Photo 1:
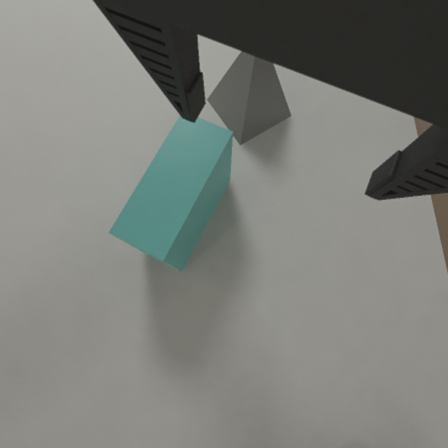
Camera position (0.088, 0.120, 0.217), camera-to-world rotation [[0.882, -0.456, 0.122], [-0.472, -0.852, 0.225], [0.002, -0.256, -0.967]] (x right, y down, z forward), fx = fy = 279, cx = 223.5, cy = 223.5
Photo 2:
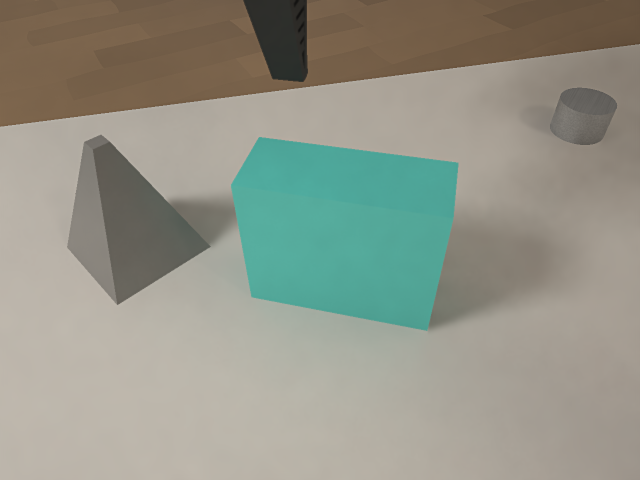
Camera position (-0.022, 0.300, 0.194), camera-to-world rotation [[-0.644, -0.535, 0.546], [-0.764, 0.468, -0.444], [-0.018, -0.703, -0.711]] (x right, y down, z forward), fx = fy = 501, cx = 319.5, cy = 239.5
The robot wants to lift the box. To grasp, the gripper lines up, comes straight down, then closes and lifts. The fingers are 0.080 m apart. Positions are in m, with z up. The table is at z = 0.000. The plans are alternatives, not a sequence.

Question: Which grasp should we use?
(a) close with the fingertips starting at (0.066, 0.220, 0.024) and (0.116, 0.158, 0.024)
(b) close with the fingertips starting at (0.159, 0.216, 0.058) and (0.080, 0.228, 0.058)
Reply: (a)

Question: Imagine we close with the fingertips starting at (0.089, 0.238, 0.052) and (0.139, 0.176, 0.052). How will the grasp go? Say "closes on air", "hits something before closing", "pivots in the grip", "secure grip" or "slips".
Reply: secure grip

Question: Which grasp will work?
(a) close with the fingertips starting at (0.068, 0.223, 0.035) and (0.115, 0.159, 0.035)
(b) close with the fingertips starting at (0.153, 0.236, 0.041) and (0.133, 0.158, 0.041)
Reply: (a)
